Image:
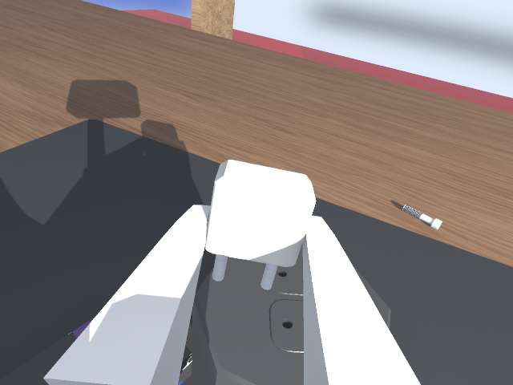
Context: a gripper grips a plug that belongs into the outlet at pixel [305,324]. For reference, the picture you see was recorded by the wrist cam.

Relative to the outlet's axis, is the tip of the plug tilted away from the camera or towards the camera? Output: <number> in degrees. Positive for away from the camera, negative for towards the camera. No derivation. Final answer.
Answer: -7
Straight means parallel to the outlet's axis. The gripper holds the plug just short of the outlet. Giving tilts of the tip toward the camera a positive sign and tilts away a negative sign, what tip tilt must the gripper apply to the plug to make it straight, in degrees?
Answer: -7°
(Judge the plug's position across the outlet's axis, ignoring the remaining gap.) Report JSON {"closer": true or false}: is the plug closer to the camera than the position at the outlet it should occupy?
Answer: {"closer": true}
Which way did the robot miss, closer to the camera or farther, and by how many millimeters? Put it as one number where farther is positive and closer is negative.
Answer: -22.7 mm
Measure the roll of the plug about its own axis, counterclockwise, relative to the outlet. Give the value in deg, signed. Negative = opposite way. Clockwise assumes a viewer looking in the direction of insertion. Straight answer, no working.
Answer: -4
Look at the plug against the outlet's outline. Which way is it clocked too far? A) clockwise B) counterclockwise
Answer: A
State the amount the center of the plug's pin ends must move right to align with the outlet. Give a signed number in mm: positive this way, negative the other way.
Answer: 31.6
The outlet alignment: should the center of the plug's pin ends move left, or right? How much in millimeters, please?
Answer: 31.6 mm right
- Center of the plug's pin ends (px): (241, 282)
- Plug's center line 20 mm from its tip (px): (251, 241)
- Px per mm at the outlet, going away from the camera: 1.7
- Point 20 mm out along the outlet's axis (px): (314, 299)
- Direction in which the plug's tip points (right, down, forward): [-0.20, 0.86, 0.48]
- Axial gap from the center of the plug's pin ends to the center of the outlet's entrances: 43.8 mm
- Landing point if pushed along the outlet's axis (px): (232, 344)
